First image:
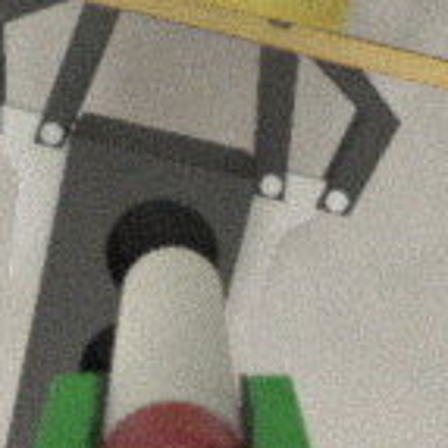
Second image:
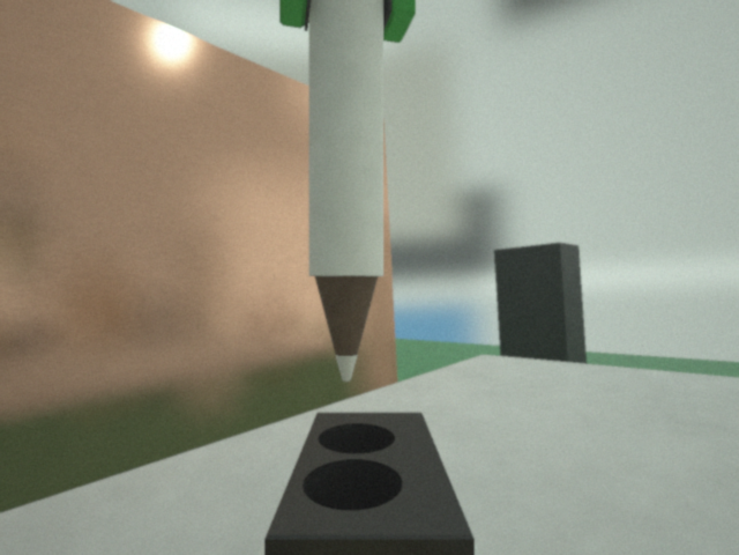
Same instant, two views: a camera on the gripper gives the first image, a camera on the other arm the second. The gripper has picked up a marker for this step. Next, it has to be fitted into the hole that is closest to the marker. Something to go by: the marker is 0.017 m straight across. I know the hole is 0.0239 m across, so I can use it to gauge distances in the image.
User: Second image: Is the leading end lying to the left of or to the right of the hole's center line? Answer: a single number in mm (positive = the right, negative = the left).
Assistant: -2

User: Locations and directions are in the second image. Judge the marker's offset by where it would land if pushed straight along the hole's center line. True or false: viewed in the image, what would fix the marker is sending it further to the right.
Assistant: True

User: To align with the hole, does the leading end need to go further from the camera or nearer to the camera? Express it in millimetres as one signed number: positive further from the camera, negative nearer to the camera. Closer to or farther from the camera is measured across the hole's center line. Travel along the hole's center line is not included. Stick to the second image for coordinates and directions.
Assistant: 5

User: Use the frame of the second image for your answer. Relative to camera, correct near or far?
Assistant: Far

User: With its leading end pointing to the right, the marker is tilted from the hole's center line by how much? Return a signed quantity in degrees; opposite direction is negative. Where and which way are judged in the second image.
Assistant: 0
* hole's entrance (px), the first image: (161, 255)
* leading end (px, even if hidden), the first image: (172, 263)
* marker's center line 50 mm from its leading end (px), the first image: (172, 341)
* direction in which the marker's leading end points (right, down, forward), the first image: [0.00, -0.31, 0.95]
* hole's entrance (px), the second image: (352, 481)
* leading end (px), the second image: (346, 380)
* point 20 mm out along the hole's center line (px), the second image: (353, 397)
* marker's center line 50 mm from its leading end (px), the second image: (346, 162)
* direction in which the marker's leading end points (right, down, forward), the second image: [0.00, 1.00, -0.01]
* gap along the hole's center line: 25 mm
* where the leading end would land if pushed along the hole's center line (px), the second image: (346, 492)
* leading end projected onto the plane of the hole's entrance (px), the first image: (173, 234)

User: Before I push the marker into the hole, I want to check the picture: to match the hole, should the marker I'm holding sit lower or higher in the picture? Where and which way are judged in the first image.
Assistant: lower

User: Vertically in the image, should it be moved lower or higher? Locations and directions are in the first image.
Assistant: Lower

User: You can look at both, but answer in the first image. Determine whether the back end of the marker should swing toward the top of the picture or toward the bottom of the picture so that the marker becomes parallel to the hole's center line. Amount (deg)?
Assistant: 0°
